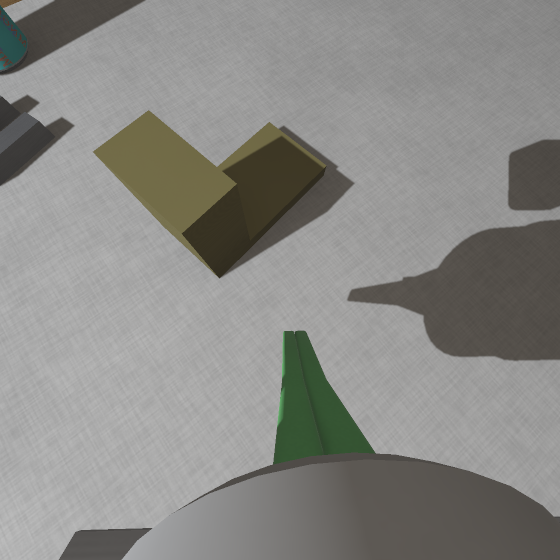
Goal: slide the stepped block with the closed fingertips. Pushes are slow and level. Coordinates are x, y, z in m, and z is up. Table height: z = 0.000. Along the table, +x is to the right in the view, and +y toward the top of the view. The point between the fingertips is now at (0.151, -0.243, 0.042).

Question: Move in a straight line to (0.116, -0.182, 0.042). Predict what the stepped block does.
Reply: It slides along with almost no turn.

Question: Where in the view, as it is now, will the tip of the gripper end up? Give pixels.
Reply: (227, 219)

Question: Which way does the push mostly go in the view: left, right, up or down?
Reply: up

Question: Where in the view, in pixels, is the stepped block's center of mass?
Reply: (214, 201)

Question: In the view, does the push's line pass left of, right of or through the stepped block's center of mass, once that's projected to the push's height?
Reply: Through it

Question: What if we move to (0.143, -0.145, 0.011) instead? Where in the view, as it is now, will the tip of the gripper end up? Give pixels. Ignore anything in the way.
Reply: (277, 194)

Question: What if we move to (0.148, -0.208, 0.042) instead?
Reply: (288, 266)

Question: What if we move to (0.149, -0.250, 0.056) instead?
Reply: (293, 349)
